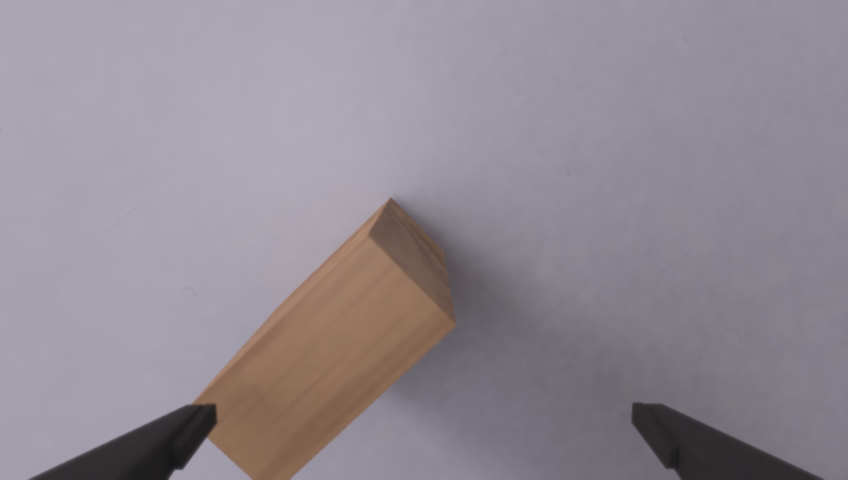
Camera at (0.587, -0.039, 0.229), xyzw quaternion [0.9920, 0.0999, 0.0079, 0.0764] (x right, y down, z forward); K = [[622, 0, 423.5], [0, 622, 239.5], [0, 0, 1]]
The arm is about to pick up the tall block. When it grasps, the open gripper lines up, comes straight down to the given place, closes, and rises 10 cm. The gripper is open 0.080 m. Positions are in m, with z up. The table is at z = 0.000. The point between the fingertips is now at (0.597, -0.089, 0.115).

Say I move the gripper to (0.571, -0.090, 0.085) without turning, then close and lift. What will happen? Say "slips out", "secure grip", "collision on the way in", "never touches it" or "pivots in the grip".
secure grip

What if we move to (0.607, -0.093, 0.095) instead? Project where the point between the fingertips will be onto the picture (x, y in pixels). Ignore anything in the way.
(461, 395)

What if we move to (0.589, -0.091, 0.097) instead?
(385, 377)
